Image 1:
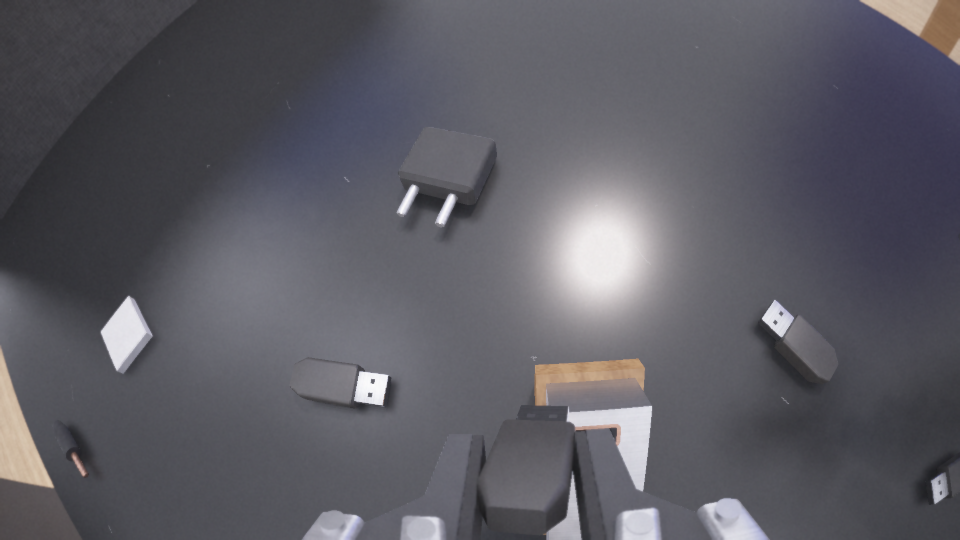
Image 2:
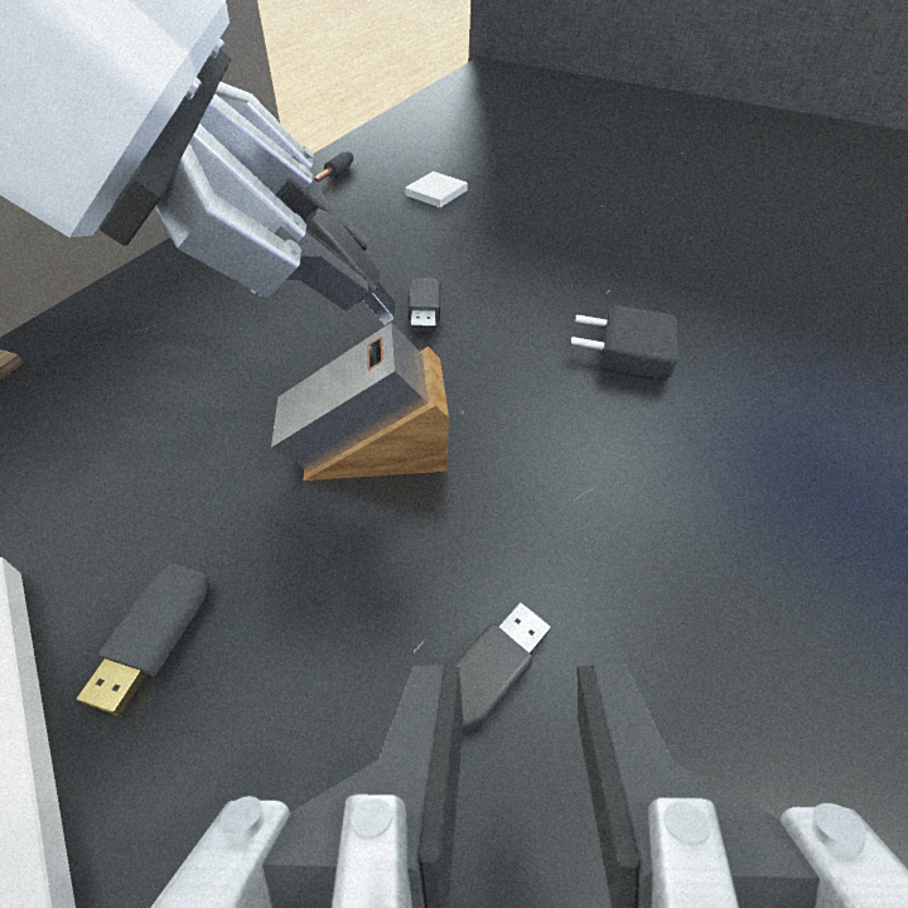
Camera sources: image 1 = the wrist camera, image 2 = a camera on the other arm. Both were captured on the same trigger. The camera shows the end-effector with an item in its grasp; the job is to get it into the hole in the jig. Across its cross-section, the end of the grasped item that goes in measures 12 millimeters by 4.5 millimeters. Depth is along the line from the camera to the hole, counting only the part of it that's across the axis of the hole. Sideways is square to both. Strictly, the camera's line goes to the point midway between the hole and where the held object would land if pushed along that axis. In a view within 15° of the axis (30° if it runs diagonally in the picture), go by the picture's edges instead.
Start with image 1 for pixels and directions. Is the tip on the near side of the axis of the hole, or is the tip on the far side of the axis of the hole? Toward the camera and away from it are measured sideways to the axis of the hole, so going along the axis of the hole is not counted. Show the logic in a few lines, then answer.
Image 1: tip at [544, 413], hole at [593, 437]
Image 2: tip at [390, 313], hole at [375, 353]
Let g be the gap along the axis, d the offset away from image 1's camera, and s the offset to the right in image 1
s ≈ -10.8 mm
In image 1 it looks -9.3 mm out along the axis: 0.53 g + 0.84 d + 0.07 s = -9.3
In image 2 it looks 5.6 mm out along the axis: 0.87 g + 0.14 d - 0.47 s = 5.6
Solving: g = 2.5 mm, d = -11.7 mm
Answer: Near side
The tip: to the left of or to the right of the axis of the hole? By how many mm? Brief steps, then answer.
Tip at [544, 413], hole at [593, 437]
Gap along the axis ≈ 2.3 mm
Pushed straight in, it lands at [544, 408]
Its miss has a component of 42.2 px left
Scale that way ≈ 3.89 px/mm
Offset = 42.2 / 3.89 = 10.8 mm
Answer: Left, 10.8 mm
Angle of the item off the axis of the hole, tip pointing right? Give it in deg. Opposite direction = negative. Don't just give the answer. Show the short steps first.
Tip at [544, 413]
30 mm back along its center line: [526, 485]
If it were straight, that would be at [551, 484]
The difference has a component of 25.3 px left
At about 5.28 px/mm, that's 25.3 / 5.28 = 4.8 mm
Its tail end leans asin(4.8 / 30) = 9° that way, so its tip points right
Answer: 9
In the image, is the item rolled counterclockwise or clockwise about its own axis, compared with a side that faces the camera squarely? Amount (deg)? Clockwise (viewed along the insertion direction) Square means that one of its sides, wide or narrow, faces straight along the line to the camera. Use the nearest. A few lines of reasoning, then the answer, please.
Across its tip, its midline runs from [521, 412] to [569, 413]
Square to the camera, that would run from [521, 407] to [568, 418]
So it's rolled about 13° counterclockwise
Answer: Counterclockwise, 13°
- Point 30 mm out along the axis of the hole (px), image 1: [612, 509]
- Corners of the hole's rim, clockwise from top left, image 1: [569, 430], [617, 427], [616, 443], [569, 447]
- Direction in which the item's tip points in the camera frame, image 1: [0.25, -0.17, 0.95]
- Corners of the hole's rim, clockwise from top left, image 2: [369, 345], [380, 338], [381, 361], [369, 368]
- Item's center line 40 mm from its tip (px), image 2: [311, 219]
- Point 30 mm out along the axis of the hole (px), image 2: [313, 294]
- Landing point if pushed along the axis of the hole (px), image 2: [394, 318]
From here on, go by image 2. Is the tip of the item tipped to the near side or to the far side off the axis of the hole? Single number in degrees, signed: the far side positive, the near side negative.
-9
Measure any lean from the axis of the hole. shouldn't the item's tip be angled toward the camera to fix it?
no
